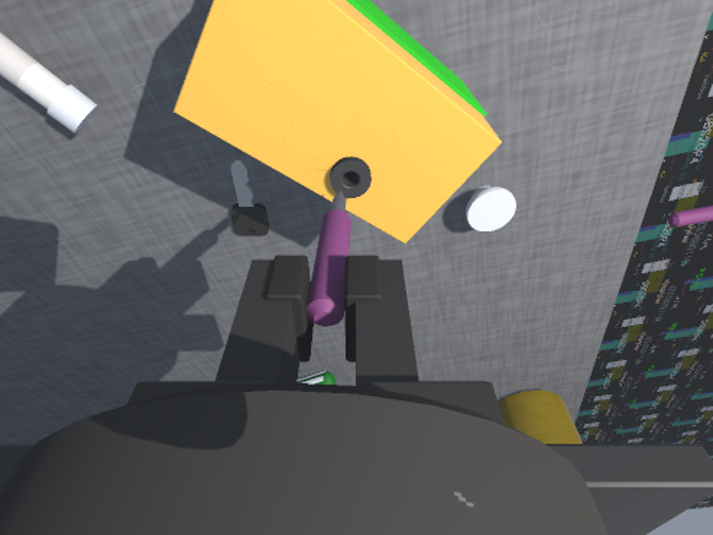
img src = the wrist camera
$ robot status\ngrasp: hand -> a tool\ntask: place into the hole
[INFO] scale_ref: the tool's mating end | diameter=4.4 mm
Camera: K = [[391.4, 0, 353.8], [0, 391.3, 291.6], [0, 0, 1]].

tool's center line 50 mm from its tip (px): (327, 294)
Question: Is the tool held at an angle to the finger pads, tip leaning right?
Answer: yes
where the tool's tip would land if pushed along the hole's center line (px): (340, 184)
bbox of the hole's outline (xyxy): [342, 172, 359, 187]
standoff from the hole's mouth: 5.0 mm
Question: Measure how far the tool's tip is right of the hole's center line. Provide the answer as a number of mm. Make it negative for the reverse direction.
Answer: -3.6
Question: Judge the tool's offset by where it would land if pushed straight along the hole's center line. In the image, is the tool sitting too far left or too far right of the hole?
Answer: Left
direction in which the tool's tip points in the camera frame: [0.04, -0.67, 0.74]
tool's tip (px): (340, 191)
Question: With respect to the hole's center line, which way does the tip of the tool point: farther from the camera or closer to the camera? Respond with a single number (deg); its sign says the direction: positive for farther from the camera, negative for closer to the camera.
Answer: +2
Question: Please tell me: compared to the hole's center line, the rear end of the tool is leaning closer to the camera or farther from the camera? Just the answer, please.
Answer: closer
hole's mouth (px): (350, 180)
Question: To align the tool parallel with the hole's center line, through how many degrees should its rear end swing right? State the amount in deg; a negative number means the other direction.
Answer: +4
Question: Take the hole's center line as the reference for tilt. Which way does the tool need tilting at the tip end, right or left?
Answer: Left
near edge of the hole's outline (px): (350, 172)
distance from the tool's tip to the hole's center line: 3.8 mm
